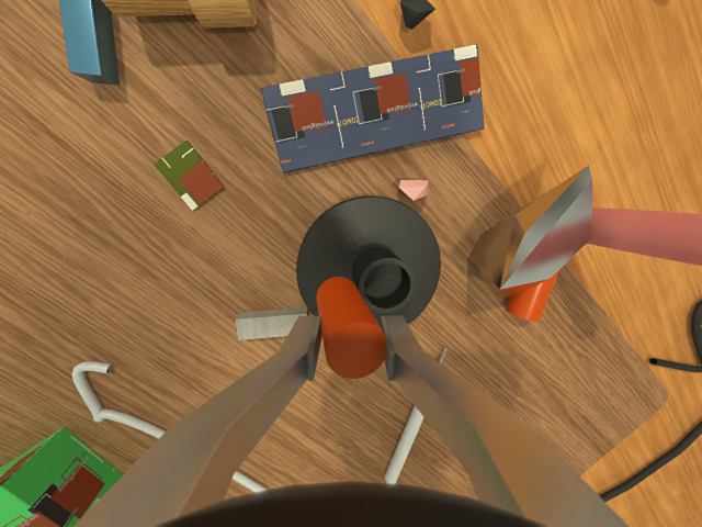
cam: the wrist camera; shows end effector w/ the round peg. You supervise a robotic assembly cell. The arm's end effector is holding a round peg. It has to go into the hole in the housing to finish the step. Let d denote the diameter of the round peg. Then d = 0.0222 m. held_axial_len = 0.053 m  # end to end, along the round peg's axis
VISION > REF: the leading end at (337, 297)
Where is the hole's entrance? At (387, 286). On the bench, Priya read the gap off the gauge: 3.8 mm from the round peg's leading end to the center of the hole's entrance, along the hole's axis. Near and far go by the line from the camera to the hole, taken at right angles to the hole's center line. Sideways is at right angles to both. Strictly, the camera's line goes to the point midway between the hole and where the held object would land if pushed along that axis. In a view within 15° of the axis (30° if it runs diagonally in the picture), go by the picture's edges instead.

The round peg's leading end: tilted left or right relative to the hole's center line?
left

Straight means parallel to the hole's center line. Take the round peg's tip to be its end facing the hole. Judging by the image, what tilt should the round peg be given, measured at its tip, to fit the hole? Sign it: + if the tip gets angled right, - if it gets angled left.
3°

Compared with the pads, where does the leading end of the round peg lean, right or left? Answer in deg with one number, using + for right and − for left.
-10
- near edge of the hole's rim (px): (378, 265)
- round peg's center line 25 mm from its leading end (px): (344, 316)
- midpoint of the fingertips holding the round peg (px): (350, 326)
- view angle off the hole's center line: 23°
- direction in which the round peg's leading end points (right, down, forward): [-0.17, -0.24, 0.96]
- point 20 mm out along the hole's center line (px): (397, 299)
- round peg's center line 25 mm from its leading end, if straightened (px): (341, 317)
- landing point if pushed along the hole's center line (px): (337, 294)
